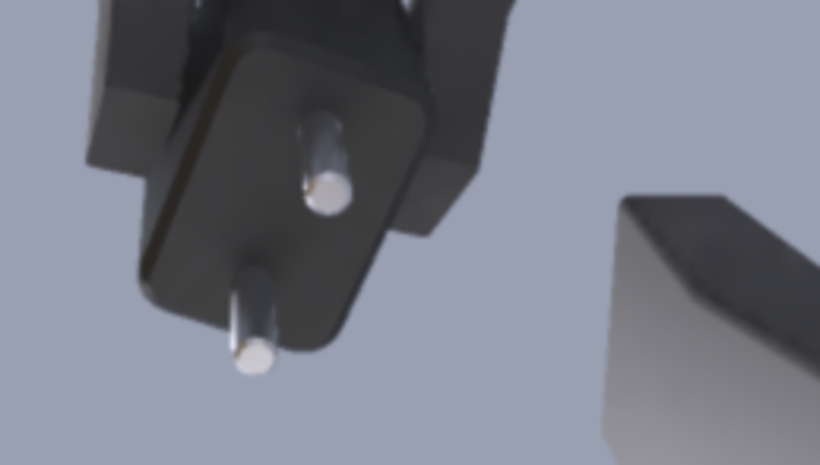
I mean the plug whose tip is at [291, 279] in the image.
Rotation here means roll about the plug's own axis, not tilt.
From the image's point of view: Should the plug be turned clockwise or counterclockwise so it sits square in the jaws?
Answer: counterclockwise
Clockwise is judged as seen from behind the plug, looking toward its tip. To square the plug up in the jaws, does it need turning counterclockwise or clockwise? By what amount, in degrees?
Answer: clockwise, 7°
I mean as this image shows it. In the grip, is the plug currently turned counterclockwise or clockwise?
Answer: clockwise
